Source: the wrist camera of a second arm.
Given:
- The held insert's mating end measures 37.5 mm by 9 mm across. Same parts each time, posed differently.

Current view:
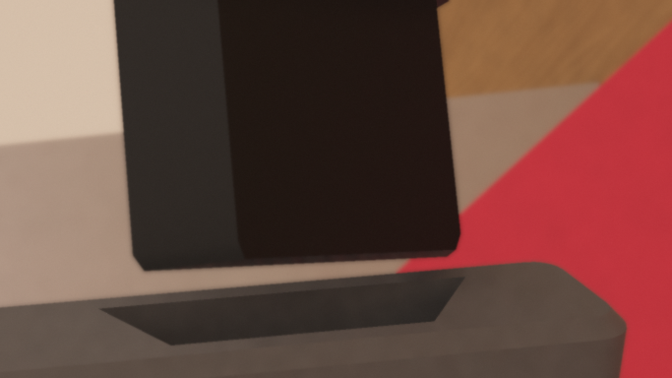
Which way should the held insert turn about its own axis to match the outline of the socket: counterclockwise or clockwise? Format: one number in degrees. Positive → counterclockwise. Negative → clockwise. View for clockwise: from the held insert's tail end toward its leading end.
-21
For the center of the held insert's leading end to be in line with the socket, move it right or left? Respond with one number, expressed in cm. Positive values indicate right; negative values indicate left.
-0.4
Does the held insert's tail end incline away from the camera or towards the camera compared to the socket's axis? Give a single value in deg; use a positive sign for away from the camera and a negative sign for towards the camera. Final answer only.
26
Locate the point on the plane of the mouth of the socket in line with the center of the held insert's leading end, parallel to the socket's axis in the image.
(332, 307)
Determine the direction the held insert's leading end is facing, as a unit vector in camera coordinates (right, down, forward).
[0.08, 0.99, -0.08]

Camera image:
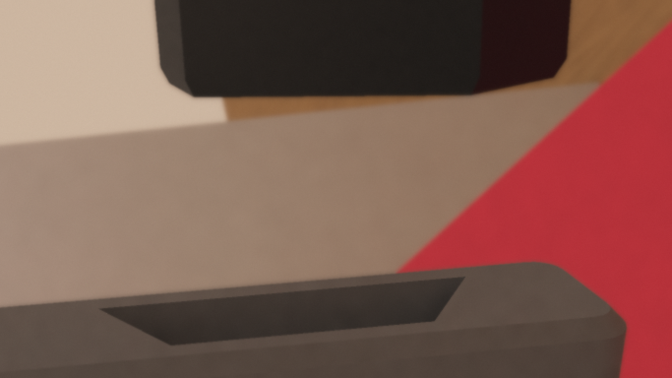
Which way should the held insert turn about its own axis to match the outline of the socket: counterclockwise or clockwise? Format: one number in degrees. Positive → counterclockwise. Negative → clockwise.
26
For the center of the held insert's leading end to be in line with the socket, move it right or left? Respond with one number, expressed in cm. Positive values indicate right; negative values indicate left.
-0.4
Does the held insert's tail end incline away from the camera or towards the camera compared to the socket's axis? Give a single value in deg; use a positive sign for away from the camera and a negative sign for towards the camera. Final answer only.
2
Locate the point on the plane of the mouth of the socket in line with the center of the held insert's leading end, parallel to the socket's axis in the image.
(334, 314)
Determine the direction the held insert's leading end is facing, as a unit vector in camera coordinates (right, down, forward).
[0.06, 0.94, 0.34]

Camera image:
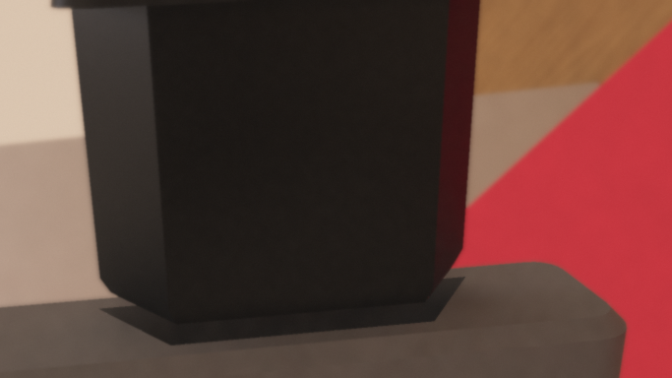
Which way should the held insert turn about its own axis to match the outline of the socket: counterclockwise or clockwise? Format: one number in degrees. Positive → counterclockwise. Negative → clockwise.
0
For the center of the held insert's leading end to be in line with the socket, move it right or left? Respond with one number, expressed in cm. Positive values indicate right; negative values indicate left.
0.0
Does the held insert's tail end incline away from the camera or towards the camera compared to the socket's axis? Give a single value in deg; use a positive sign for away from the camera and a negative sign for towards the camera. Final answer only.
0
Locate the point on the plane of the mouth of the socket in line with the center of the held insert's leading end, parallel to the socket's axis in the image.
(294, 312)
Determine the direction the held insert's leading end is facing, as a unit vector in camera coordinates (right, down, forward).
[0.04, 0.93, 0.37]

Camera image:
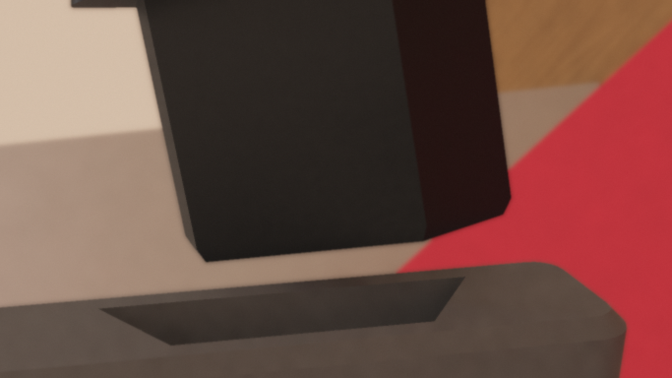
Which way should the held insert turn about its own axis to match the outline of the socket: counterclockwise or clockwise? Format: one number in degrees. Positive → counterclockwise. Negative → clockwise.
32
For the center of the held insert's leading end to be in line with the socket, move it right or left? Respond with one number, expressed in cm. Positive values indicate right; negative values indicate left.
-0.3
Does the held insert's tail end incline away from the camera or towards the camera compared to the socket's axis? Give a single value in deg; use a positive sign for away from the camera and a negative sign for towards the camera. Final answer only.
9
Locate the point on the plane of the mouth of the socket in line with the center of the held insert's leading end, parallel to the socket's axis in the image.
(321, 280)
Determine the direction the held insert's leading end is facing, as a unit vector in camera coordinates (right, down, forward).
[0.20, 0.96, 0.20]

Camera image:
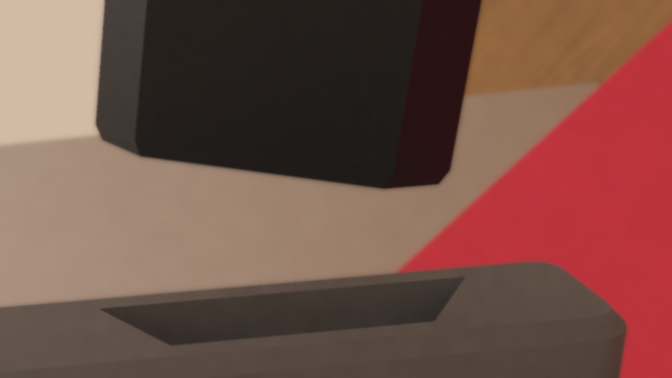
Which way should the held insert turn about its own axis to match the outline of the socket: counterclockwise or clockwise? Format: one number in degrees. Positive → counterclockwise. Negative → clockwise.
14
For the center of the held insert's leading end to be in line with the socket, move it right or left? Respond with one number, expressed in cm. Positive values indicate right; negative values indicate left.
0.3
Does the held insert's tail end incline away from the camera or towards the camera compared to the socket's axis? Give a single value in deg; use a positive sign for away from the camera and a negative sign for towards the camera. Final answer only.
8
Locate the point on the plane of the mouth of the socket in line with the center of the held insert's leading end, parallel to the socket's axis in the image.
(267, 286)
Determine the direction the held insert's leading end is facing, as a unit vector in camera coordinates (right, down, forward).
[-0.12, 0.96, 0.25]

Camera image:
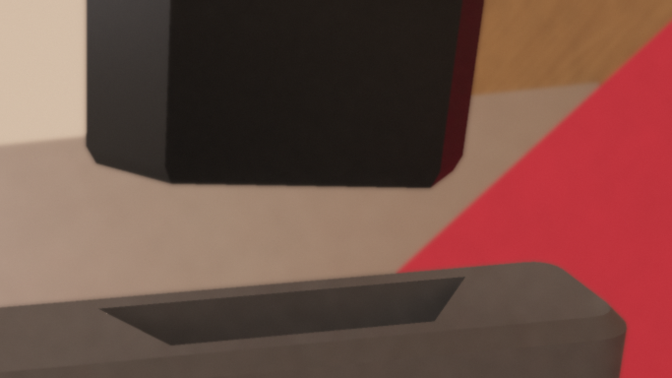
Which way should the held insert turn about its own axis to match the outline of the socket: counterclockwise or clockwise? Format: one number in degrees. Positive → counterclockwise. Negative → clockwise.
-3
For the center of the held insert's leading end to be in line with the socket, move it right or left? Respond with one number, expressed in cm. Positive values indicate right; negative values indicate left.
0.0
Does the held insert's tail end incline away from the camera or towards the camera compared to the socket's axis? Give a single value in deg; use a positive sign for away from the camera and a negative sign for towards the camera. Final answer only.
5
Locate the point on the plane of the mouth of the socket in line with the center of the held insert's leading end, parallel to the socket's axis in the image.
(294, 311)
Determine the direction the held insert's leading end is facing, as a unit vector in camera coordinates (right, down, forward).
[-0.05, 0.95, 0.30]
